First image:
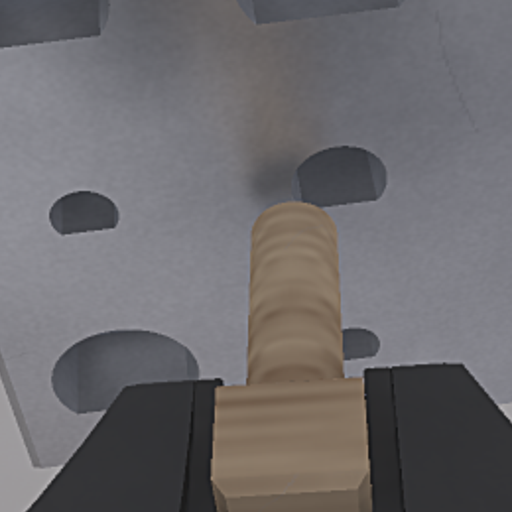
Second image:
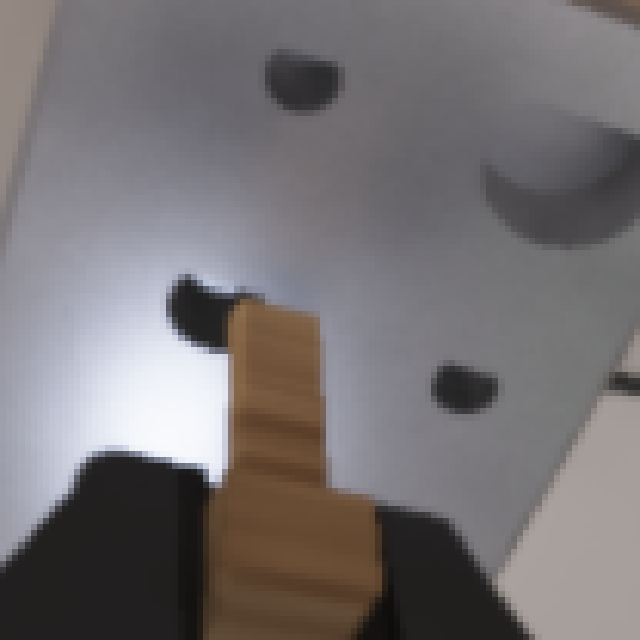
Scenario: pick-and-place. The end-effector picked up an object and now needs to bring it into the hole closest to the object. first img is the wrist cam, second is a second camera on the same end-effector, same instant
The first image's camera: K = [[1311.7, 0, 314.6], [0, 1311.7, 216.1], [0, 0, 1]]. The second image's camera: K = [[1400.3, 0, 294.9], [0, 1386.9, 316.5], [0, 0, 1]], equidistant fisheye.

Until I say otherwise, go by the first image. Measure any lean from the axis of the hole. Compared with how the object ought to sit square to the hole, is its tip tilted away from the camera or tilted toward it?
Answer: Away from the camera
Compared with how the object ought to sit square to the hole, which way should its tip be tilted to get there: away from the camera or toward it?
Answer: Toward it
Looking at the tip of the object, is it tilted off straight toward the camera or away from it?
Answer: Away
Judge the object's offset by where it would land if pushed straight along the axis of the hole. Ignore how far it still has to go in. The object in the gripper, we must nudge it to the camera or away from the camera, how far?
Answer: To the camera, 2.2 mm.
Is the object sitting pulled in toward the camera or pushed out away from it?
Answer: Pushed out away from the camera, 2.2 mm.
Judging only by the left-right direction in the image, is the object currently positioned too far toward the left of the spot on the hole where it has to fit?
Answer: Yes
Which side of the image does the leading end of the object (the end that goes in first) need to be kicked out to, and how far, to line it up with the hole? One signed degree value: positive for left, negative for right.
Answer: 5°
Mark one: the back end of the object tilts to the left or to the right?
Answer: left
